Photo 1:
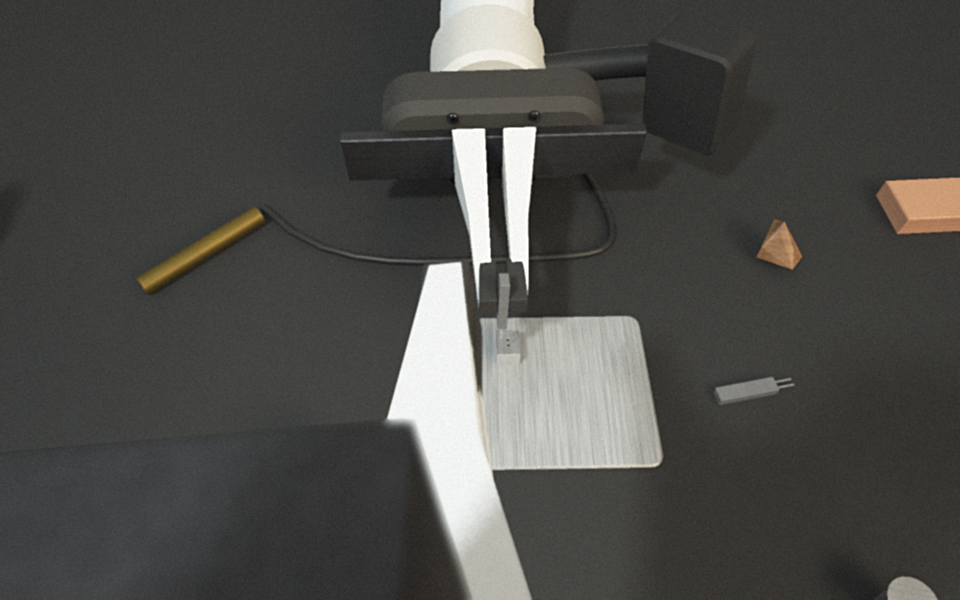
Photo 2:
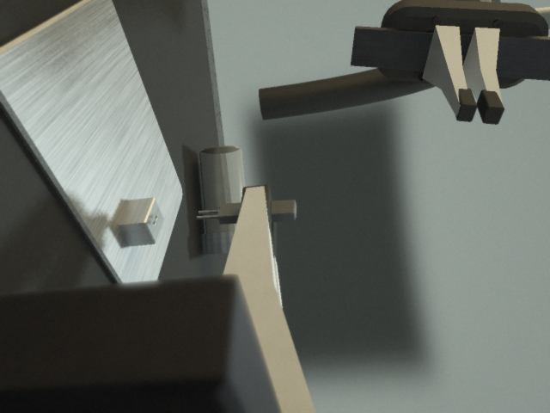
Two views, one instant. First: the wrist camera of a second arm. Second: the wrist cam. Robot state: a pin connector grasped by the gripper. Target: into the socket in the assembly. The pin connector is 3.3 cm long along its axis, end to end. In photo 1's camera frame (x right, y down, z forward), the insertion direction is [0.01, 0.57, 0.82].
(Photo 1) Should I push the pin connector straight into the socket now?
Not yet. Swing the pin connector's tail end 6° towards the camera, pivoting on its tip. Shift the pin connector 3.0 mm right and 4.6 mm away from the camera. Then push it straight in.
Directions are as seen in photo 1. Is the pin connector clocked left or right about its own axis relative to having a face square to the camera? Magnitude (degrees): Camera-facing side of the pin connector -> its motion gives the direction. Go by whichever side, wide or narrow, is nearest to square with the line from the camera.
Unclear from this view: somewhere between 17° left and 17° right. I'd look again from closer, or from another side.
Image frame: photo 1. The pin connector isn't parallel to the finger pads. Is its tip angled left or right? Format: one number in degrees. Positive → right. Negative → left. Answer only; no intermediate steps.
-2
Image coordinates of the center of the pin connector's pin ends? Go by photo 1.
[500, 335]
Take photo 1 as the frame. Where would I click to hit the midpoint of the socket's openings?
[508, 342]
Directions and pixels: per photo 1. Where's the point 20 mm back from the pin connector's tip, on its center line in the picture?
[502, 302]
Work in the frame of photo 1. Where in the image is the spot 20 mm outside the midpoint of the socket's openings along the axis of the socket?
[509, 315]
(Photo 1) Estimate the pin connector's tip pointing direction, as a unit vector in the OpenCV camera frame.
[-0.02, 0.66, 0.75]
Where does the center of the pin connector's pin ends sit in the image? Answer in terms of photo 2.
[197, 215]
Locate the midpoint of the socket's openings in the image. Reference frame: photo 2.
[155, 220]
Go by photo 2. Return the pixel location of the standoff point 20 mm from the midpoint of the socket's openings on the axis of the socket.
[216, 214]
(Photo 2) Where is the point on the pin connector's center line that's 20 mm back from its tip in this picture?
[256, 212]
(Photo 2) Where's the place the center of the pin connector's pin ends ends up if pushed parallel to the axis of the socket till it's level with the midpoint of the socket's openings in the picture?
[162, 218]
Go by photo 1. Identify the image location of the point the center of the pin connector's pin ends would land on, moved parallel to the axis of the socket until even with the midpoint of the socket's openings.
[500, 351]
